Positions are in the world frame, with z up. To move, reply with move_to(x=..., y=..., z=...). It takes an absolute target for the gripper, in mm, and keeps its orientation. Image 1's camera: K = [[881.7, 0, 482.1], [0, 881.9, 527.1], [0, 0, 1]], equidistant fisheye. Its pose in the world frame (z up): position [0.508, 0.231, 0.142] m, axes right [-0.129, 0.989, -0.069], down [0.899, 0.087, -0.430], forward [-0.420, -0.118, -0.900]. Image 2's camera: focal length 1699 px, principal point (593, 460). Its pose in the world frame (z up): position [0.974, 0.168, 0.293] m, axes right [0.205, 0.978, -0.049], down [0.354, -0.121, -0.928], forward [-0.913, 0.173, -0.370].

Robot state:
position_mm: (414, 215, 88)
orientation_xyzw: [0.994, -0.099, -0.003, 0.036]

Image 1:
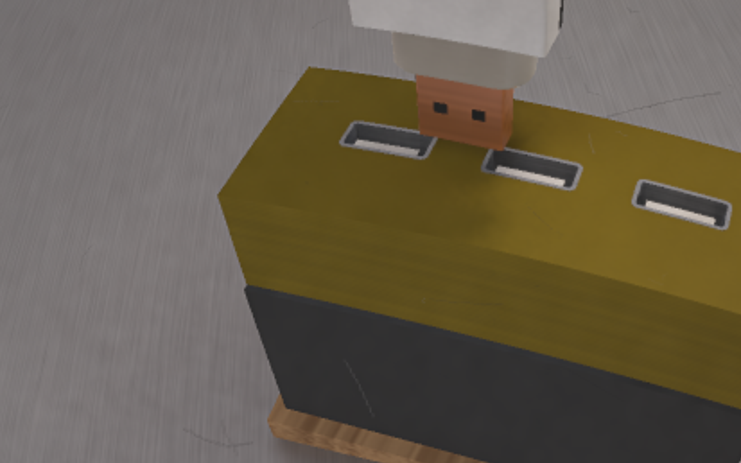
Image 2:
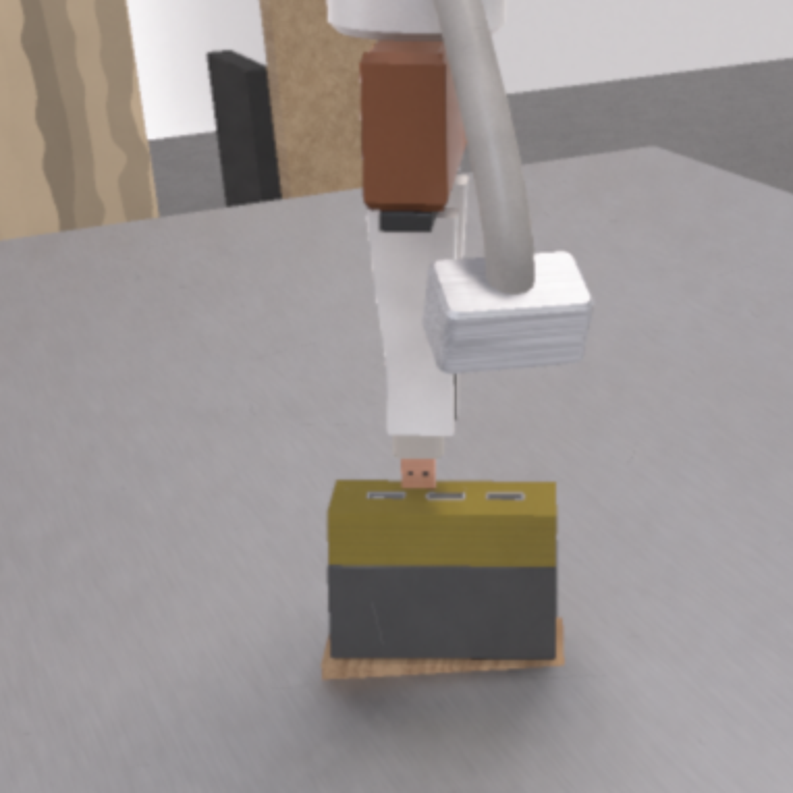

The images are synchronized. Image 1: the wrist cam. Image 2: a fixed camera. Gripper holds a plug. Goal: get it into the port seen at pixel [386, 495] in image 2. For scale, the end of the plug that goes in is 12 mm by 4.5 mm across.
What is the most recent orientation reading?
[0.994, -0.099, -0.003, 0.036]

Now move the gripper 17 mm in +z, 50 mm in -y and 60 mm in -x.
move_to(x=354, y=165, z=105)
